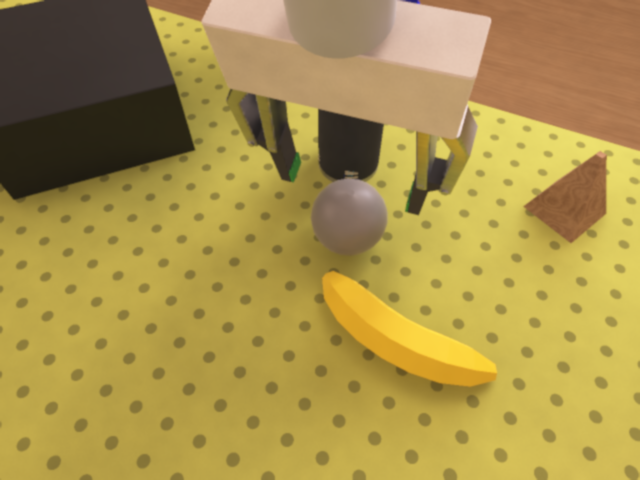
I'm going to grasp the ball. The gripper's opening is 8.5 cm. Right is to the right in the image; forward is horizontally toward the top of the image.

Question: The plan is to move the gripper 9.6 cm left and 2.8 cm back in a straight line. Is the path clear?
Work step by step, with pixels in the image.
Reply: Path of the gripper's tip: (351, 186) to (217, 216)
Height above the table: 4.4 cm to 4.4 cm
After 1.8 cm, a finger hits the ball at (381, 216).
Answer: No.
